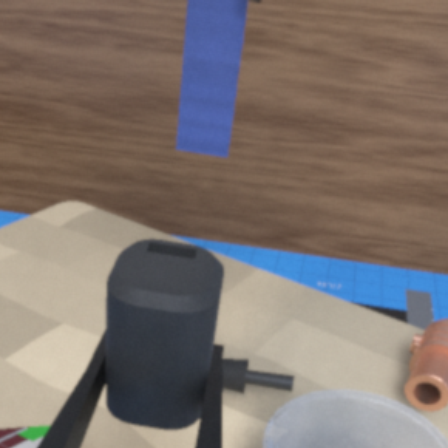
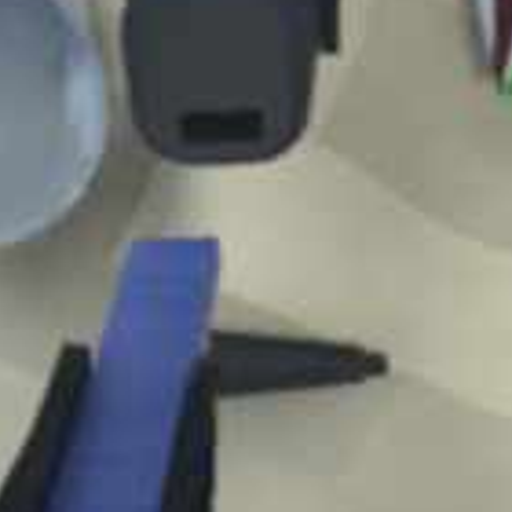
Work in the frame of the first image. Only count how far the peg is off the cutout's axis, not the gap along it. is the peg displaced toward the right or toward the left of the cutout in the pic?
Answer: toward the right
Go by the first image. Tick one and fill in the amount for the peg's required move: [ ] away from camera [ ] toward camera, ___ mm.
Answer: Toward camera, 6.5 mm
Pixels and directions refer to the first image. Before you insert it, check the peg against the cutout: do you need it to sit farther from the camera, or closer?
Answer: Closer
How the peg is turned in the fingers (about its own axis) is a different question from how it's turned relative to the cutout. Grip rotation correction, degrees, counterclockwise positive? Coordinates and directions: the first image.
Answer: -10°
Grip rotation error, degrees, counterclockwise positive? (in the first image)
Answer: +10°
